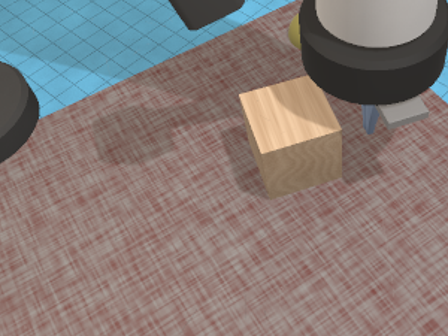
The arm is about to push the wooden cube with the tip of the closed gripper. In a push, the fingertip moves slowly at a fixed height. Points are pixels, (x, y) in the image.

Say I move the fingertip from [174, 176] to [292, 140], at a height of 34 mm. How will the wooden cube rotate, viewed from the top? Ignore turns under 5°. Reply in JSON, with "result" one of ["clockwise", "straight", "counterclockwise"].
{"result": "counterclockwise"}

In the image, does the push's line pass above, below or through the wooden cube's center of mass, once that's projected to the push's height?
Below it

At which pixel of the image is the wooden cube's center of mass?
[291, 137]

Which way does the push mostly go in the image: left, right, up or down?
right
